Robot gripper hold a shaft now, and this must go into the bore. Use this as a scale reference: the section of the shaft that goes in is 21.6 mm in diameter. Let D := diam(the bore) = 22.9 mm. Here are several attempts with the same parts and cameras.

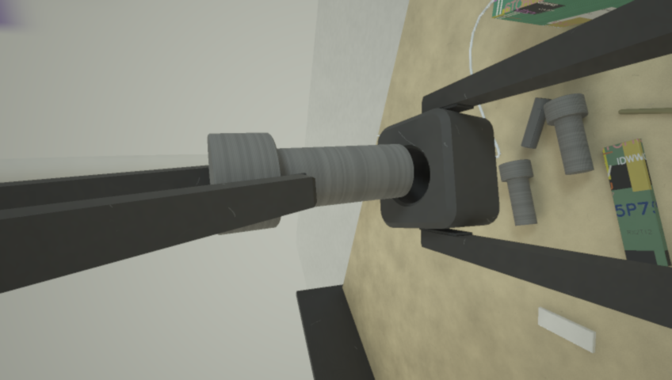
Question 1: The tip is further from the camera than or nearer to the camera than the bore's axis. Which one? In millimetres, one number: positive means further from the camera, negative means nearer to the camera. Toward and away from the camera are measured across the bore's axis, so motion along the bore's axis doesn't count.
1.5
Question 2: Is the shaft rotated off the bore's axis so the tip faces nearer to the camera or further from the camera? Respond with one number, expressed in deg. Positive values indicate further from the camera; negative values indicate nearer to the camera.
-7.6
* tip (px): (397,170)
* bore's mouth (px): (406,175)

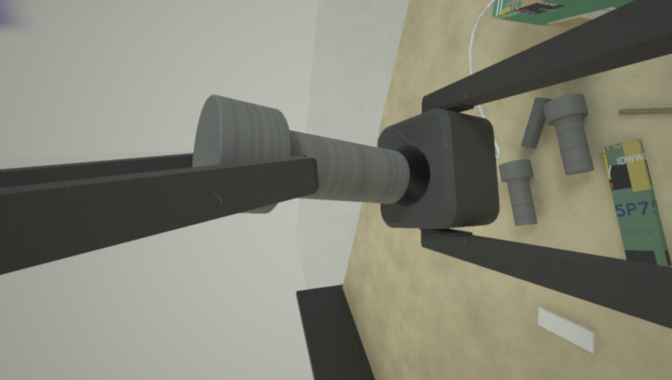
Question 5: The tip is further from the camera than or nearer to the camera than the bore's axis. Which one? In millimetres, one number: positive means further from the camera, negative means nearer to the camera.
1.8
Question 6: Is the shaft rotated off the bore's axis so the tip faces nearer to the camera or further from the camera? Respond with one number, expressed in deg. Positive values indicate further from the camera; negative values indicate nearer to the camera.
2.8
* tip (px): (389,177)
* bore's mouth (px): (406,175)
